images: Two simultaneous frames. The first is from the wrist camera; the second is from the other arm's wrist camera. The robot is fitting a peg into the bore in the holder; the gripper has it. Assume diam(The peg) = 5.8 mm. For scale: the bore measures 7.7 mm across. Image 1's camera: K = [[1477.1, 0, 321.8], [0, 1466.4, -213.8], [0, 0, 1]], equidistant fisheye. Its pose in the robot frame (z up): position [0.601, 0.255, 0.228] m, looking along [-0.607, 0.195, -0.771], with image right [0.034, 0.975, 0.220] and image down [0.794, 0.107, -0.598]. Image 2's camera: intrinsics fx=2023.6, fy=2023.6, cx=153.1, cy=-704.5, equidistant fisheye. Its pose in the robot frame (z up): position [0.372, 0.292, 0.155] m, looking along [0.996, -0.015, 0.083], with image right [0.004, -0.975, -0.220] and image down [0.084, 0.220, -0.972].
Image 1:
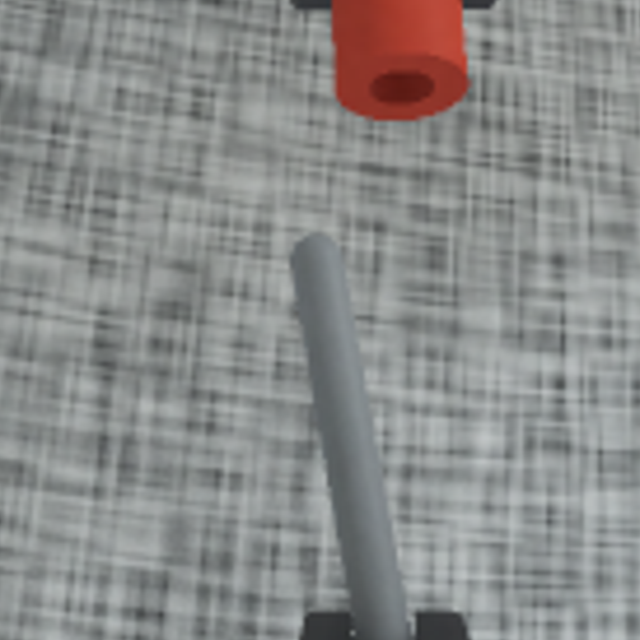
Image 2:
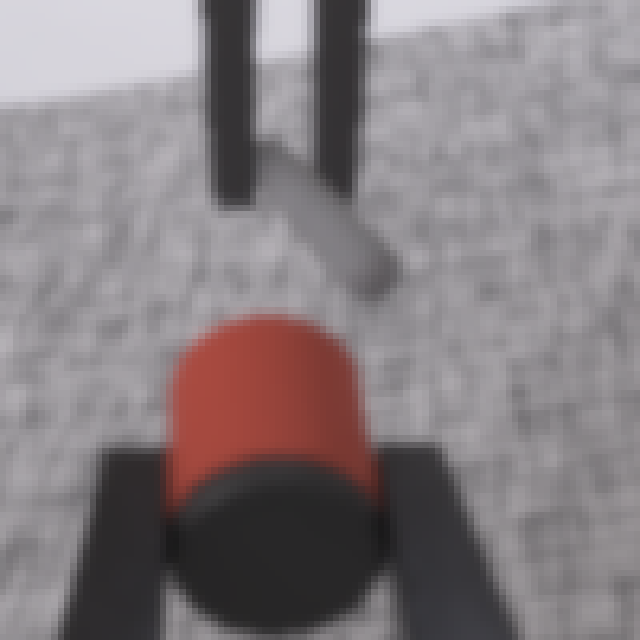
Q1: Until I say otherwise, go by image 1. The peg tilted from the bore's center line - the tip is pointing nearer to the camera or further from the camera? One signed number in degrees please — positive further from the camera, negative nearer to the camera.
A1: -14

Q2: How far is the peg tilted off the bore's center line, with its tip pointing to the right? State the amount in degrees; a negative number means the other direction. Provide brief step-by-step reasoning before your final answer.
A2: Tip at (312, 235)
30 mm back along its center line: (359, 503)
If it were straight, that would be at (317, 497)
The difference has a component of 40.0 px to the right
At about 9.88 px/mm, that's 40.0 / 9.88 = 4.0 mm
Its tail end leans asin(4.0 / 30) = 8° that way, so its tip points to the left
Answer: -8

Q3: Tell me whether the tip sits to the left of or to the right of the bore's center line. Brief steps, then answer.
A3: Tip at (312, 235), bore at (401, 88)
Gap along the axis ≈ 19.0 mm
Pushed straight in, it lands at (309, 88)
Its miss has a component of 91.9 px to the left
Scale that way ≈ 8.66 px/mm
Offset = 91.9 / 8.66 = 10.6 mm
Answer: left

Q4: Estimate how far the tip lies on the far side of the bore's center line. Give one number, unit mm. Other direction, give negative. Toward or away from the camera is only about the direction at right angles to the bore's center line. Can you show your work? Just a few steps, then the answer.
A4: Image 1: tip at (312, 235), bore at (401, 88)
Image 2: tip at (377, 279), bore at (266, 392)
Let g be the gap along the axis, d the offset away from image 1's camera, and s the offset to the right in image 1
s ≈ -10.6 mm
In image 1 it looks 15.7 mm out along the axis: 0.86 g + 0.52 d + 0.02 s = 15.7
In image 2 it looks 9.7 mm out along the axis: 0.53 g - 0.84 d + 0.09 s = 9.7
Solving: g = 18.9 mm, d = -0.7 mm
Answer: -0.7
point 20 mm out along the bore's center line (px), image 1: (410, 242)
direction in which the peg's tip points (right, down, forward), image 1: [-0.16, -0.86, 0.49]
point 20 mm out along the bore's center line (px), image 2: (259, 280)
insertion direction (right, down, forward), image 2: [-0.02, 0.01, -1.00]
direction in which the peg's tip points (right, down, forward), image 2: [0.13, -0.22, -0.97]
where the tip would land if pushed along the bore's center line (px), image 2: (397, 386)
